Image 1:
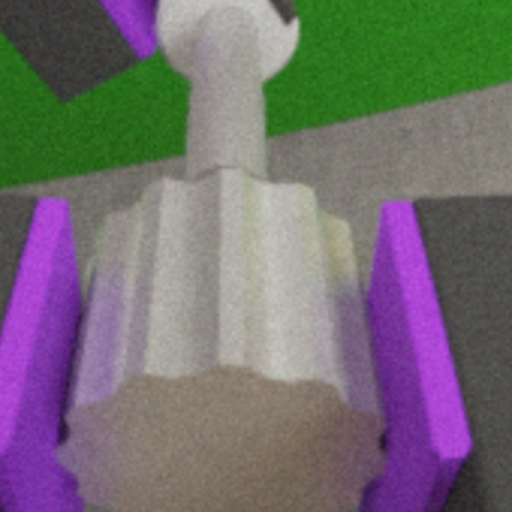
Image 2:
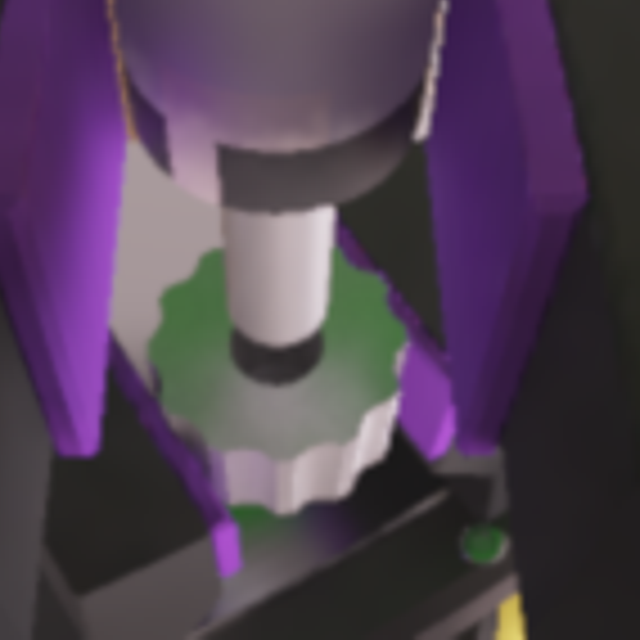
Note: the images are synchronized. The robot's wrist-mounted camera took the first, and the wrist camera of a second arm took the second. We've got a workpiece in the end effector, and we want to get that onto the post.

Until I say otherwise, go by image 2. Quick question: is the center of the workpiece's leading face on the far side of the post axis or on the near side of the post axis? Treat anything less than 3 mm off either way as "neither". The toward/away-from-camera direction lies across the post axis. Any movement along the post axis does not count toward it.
neither
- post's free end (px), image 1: [225, 199]
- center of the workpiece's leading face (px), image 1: [225, 275]
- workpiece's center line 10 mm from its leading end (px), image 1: [223, 401]
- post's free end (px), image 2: [276, 300]
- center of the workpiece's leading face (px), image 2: [276, 344]
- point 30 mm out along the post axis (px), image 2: [276, 438]
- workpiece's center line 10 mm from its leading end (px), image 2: [276, 391]
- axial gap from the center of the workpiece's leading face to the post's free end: 7.6 mm
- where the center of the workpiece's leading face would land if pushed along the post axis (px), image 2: [276, 300]
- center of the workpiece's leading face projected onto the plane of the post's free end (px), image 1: [225, 199]
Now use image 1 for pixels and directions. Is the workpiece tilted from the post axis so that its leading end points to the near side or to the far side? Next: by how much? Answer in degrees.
0°
